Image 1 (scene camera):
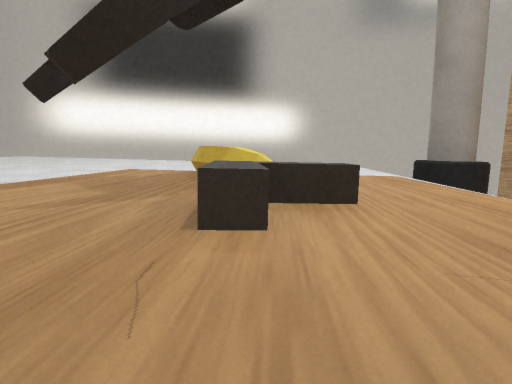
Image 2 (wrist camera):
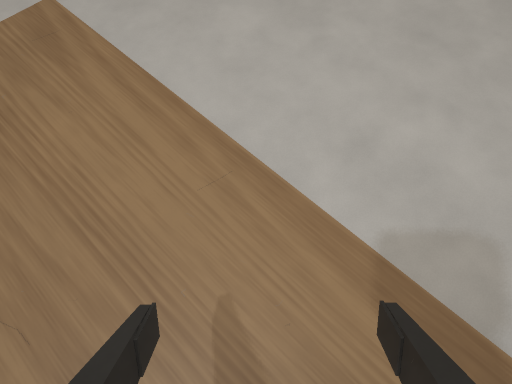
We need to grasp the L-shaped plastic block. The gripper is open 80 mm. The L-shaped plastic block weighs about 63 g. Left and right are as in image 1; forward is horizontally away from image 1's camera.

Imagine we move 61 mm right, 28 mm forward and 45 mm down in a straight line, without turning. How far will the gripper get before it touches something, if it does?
About 63 mm
